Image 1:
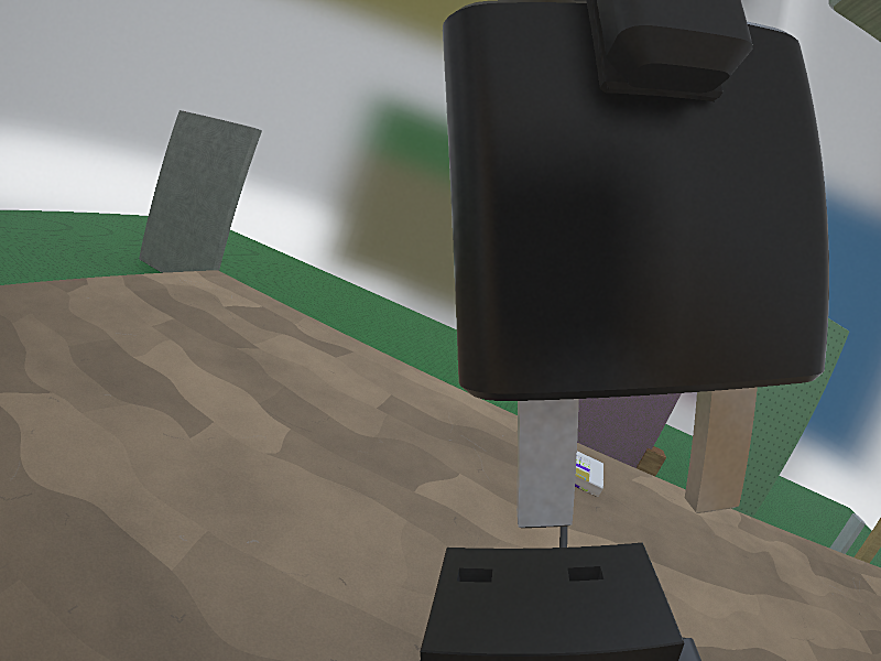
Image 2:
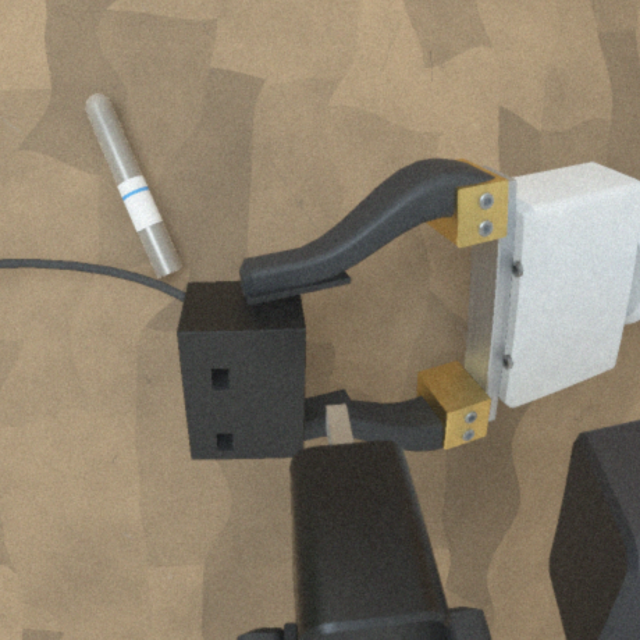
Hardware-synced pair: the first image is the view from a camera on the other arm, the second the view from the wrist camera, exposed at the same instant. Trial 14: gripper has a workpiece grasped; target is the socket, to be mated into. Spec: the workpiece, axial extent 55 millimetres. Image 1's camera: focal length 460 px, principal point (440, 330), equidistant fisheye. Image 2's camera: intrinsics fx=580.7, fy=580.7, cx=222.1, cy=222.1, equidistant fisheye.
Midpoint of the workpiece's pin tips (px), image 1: (631, 515)
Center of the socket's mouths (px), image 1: (530, 575)
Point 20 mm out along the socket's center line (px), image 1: (534, 488)
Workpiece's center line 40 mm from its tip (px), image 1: (639, 170)
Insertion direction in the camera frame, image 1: [0.04, 0.99, 0.13]
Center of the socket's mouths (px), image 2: (222, 412)
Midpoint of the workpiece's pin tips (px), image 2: (334, 453)
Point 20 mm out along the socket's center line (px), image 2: (219, 463)
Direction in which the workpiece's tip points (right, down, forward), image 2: [0.05, -0.34, 0.94]
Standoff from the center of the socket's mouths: 29 mm
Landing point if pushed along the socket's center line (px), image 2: (321, 376)

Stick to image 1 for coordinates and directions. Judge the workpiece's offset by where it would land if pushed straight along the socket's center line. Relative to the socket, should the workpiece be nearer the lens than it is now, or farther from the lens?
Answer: Farther

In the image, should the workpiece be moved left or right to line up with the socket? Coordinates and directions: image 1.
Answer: Left

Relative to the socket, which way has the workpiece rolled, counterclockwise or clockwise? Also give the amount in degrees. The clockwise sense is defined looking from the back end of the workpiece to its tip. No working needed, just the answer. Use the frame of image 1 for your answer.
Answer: Counterclockwise, 2°

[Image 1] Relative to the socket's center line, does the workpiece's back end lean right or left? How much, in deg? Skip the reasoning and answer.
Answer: 0°

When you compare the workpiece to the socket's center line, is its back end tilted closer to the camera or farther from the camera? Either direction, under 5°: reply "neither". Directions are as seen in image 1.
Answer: neither

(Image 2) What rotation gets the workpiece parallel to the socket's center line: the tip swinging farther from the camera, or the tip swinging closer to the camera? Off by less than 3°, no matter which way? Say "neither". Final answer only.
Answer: neither
